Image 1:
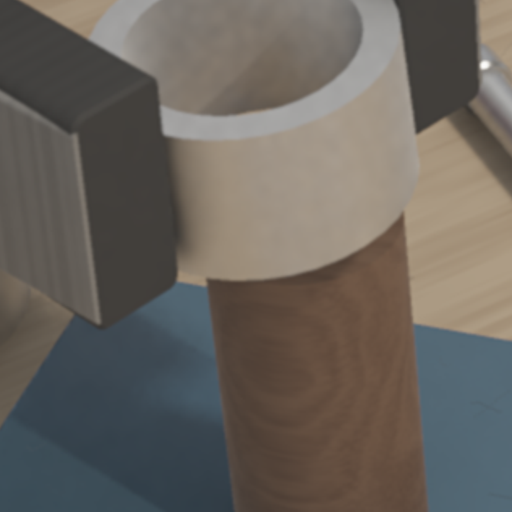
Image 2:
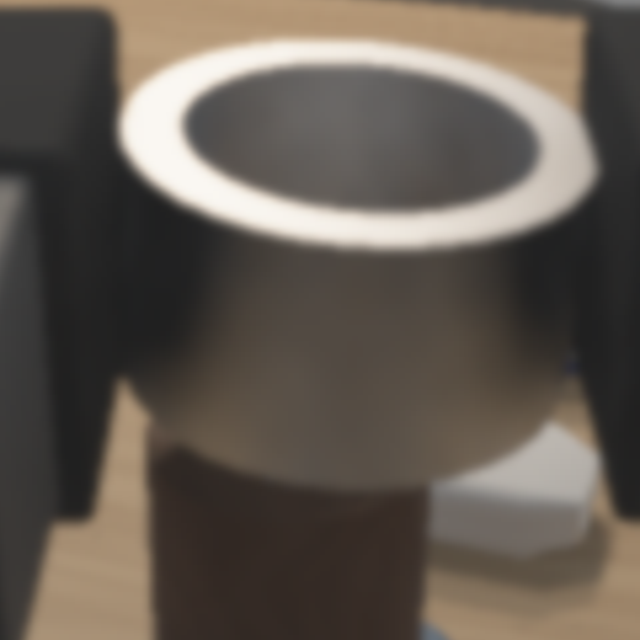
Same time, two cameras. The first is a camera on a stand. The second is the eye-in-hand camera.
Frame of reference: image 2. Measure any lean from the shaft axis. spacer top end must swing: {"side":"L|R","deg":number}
{"side":"L","deg":3}
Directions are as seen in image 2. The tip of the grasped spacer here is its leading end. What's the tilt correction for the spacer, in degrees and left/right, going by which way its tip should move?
3° right
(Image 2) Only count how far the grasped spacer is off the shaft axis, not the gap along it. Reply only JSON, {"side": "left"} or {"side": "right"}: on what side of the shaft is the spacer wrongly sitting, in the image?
{"side": "right"}
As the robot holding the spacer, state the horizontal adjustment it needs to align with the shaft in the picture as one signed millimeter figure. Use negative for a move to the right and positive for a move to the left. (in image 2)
+4 mm
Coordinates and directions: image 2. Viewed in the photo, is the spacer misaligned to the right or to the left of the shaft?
Right
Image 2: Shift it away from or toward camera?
Away
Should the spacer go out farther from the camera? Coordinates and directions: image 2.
Yes
